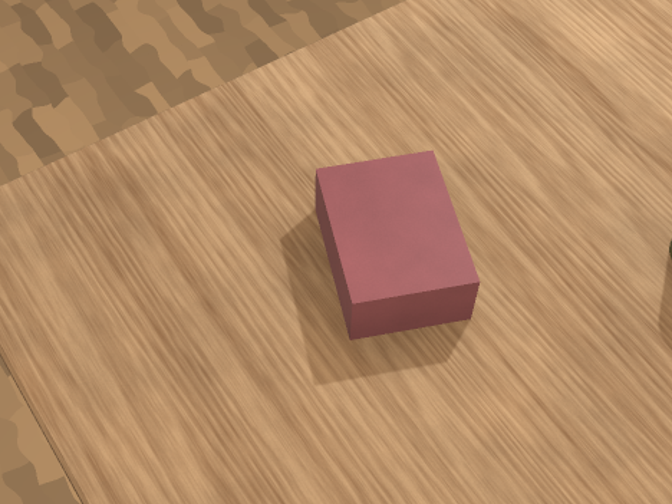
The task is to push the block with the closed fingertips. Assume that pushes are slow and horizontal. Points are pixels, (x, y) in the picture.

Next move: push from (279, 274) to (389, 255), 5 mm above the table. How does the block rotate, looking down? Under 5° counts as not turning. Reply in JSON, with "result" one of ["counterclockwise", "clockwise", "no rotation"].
{"result": "no rotation"}

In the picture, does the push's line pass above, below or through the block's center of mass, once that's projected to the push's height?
Through it

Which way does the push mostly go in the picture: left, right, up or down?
right
